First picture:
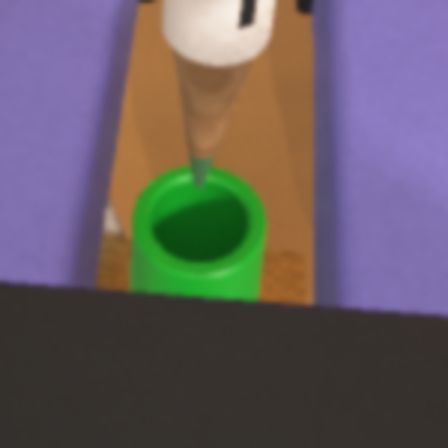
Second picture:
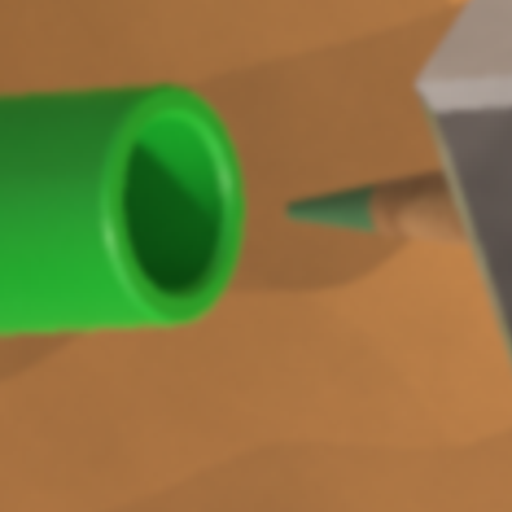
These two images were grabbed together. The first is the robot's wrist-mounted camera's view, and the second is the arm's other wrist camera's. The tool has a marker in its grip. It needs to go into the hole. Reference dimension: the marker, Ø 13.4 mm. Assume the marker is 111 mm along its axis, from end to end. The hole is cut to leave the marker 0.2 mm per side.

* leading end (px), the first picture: (198, 183)
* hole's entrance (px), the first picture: (199, 217)
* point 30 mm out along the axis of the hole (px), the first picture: (210, 66)
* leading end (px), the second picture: (290, 210)
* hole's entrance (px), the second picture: (181, 203)
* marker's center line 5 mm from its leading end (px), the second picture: (352, 208)
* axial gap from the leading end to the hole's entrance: 10 mm
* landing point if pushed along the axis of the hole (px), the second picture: (163, 218)
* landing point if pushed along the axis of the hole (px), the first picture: (195, 232)
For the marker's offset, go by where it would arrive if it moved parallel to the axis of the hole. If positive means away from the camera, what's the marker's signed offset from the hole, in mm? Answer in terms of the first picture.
-3 mm
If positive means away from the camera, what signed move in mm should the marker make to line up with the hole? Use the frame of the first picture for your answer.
+3 mm
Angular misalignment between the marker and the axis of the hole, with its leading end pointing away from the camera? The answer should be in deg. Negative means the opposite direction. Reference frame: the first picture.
0.2
